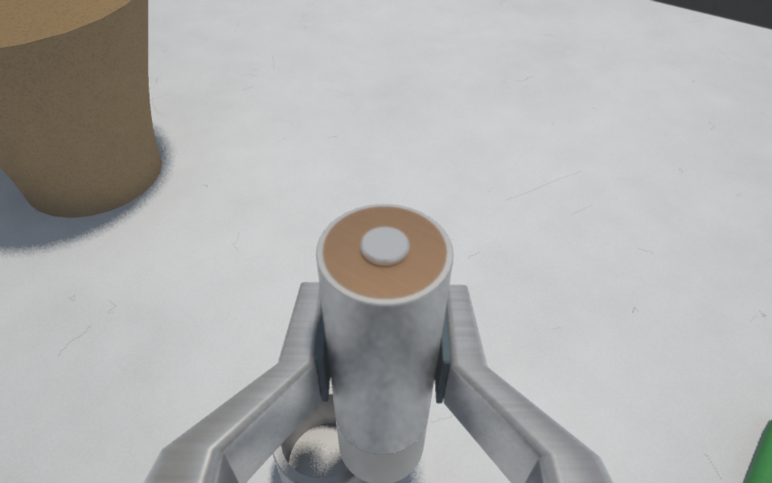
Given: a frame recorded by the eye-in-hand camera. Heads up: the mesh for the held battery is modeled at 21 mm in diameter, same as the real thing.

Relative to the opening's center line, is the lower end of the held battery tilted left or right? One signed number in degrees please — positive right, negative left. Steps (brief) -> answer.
Lower end at [381, 441]
50 mm back along its center line: [383, 324]
If it were straight, that would be at [383, 324]
The difference has a component of 0.0 px left
At about 5.57 px/mm, that's 0.0 / 5.57 = 0.0 mm
Its back end leans asin(0.0 / 50) = 0° that way
So: 0

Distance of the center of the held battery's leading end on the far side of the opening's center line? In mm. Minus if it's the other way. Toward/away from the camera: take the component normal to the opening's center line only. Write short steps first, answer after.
Lower end at [381, 441], opening at [324, 433]
Gap along the axis ≈ 2.6 mm
Pushed straight in, it lands at [381, 445]
Its miss has a component of 17.5 px towards the camera
Scale that way ≈ 3.88 px/mm
Offset = 17.5 / 3.88 = 4.5 mm
So: -4.5

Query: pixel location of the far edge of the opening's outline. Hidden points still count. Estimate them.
[322, 394]

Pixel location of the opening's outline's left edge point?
[280, 438]

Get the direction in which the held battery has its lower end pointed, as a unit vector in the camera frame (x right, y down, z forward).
[-0.01, 0.69, 0.73]

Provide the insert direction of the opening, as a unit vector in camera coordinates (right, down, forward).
[-0.01, 0.69, 0.73]

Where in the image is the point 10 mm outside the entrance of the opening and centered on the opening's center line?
[321, 416]

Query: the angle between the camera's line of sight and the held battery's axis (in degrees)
23°
